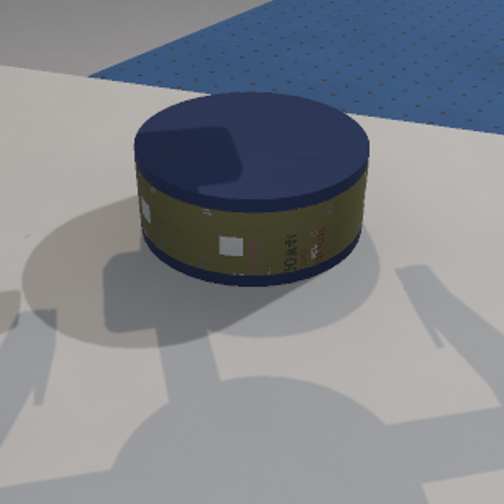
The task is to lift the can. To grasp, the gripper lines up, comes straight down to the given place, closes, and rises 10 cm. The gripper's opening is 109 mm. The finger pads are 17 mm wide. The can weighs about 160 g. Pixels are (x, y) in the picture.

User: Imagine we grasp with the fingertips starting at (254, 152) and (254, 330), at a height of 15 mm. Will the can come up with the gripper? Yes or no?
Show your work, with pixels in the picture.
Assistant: Way in: a finger hits the can at (234, 107).
Answer: No
